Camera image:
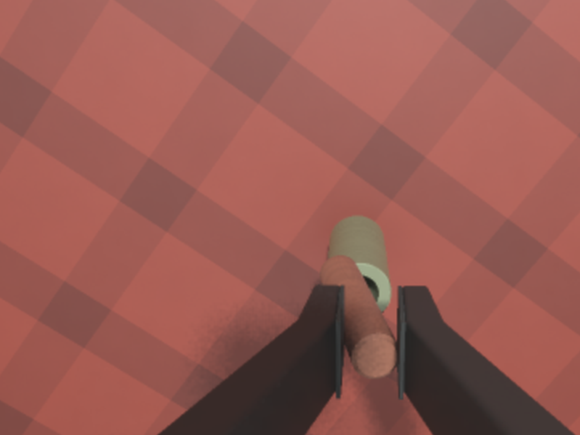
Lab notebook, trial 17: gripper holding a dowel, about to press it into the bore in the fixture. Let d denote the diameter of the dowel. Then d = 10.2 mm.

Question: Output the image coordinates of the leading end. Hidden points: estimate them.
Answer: (338, 272)
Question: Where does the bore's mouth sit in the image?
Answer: (359, 293)
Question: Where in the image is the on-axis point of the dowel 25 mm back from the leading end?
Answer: (355, 309)
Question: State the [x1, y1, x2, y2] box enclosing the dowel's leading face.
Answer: [323, 257, 354, 287]
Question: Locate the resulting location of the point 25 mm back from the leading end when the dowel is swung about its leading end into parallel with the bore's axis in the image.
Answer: (337, 313)
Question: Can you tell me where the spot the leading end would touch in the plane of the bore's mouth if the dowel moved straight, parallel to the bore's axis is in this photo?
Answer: (338, 262)
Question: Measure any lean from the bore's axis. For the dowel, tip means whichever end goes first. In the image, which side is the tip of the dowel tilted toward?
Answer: Left
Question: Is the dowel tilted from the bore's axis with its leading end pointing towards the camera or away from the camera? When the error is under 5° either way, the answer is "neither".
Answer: neither
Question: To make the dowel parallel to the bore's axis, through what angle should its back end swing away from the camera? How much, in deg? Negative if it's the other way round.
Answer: 1
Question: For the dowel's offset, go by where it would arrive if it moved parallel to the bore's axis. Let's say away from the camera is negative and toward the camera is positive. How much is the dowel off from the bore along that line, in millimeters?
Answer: +9.3 mm
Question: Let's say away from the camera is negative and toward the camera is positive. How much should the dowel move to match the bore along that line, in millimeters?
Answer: -9.3 mm
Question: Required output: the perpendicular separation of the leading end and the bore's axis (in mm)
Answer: 10.7
